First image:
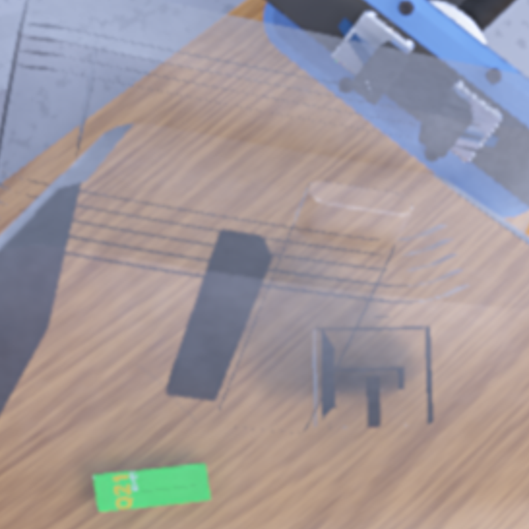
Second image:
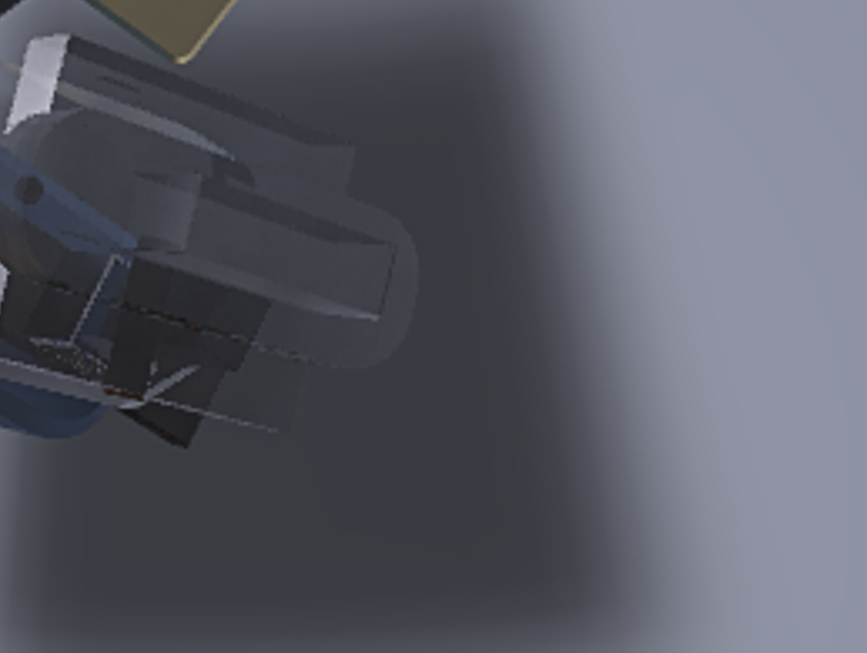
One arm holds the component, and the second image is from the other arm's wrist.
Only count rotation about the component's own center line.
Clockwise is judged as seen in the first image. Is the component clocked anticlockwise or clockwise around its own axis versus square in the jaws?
Clockwise

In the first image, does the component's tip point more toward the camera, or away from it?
Away
